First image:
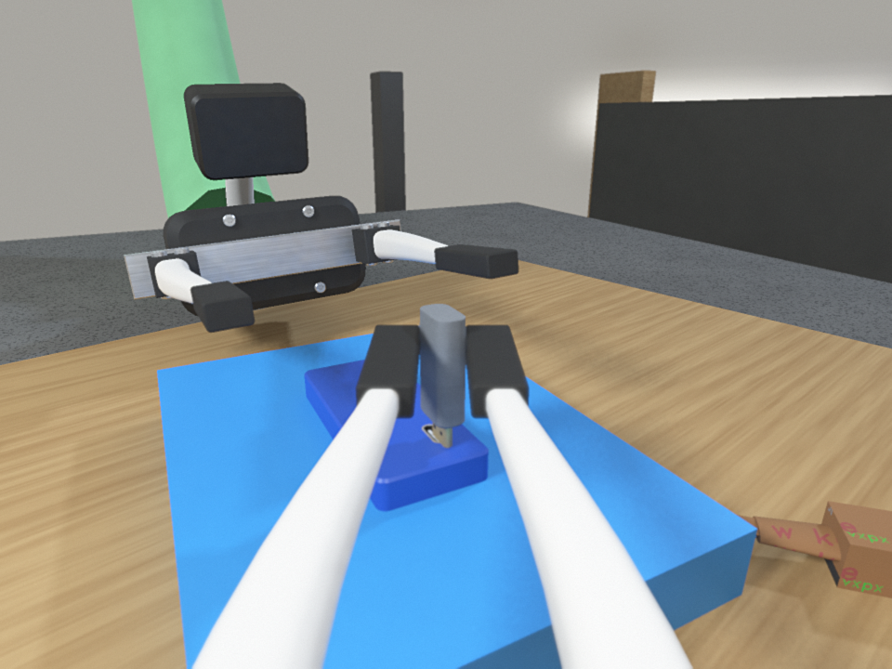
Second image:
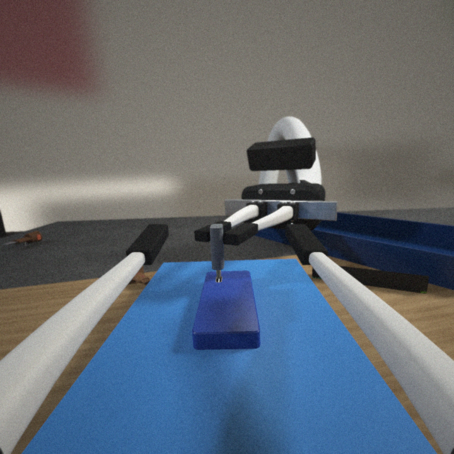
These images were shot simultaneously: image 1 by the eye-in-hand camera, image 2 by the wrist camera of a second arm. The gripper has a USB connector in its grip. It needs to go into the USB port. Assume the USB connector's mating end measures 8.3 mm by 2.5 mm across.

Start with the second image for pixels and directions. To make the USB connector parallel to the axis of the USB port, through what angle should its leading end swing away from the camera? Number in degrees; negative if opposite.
0

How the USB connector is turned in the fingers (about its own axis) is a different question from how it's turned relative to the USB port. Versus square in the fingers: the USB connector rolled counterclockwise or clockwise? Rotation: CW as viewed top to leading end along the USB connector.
Counterclockwise

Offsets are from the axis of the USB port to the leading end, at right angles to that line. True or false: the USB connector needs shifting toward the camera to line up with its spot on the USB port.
True

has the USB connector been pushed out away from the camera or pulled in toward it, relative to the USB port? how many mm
pushed out away from the camera, 4 mm
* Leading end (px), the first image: [442, 440]
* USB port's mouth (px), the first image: [434, 433]
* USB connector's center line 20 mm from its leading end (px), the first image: [442, 366]
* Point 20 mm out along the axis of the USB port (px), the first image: [434, 361]
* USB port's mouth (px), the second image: [218, 279]
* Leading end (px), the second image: [218, 276]
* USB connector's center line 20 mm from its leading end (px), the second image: [217, 246]
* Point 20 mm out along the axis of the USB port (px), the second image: [217, 249]
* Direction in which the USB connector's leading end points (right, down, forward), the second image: [0.04, 0.97, 0.22]
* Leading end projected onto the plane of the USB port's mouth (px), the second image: [218, 276]
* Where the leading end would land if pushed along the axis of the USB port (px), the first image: [442, 440]
